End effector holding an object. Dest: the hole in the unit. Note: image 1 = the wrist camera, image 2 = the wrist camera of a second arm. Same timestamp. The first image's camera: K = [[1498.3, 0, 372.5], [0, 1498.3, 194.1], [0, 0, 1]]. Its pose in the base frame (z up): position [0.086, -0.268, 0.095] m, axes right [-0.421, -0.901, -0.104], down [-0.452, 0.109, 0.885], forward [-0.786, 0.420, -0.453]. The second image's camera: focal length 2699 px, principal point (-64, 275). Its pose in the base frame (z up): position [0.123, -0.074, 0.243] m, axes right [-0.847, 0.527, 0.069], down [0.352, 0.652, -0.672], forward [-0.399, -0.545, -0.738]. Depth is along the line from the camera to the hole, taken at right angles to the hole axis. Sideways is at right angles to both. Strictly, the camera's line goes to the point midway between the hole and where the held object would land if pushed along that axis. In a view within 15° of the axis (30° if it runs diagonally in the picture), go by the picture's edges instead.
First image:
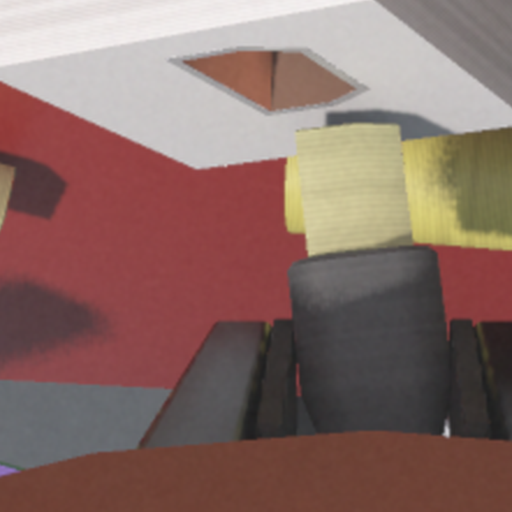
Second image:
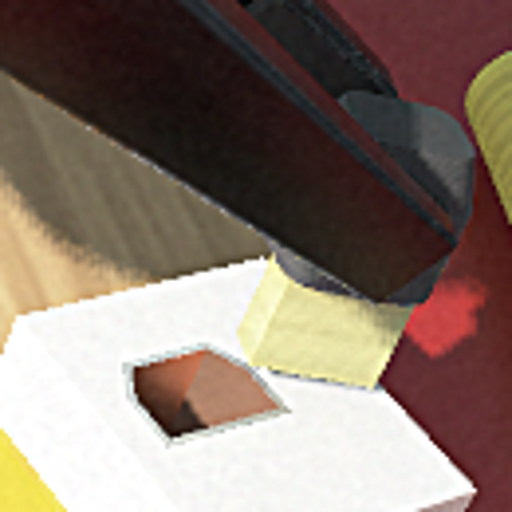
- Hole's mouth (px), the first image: (278, 79)
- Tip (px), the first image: (347, 141)
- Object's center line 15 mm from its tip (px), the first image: (366, 297)
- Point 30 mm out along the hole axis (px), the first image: (272, 424)
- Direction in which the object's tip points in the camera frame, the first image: [-0.12, -0.98, 0.19]
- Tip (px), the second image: (298, 351)
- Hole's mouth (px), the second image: (197, 390)
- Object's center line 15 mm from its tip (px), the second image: (353, 239)
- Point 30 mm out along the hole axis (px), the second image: (298, 174)
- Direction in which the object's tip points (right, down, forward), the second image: [-0.31, 0.80, 0.51]
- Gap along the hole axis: 2.1 mm
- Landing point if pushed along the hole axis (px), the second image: (292, 365)
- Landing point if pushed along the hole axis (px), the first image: (347, 121)
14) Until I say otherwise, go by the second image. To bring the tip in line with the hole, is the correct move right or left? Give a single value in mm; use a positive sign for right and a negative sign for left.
-7.9
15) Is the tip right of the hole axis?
Yes
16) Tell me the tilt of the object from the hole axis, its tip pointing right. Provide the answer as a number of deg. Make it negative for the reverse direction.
0
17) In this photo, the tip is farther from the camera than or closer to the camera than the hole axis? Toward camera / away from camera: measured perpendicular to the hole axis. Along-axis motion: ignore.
Farther
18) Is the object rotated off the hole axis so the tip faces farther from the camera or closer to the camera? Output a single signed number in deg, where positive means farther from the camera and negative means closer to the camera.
-8
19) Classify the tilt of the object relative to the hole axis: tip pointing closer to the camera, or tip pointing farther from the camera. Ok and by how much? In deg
8 degrees closer
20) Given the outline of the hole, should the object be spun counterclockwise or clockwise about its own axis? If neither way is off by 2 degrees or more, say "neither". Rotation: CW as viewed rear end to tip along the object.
Counterclockwise
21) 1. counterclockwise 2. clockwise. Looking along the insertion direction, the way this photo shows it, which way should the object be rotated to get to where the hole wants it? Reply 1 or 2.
1
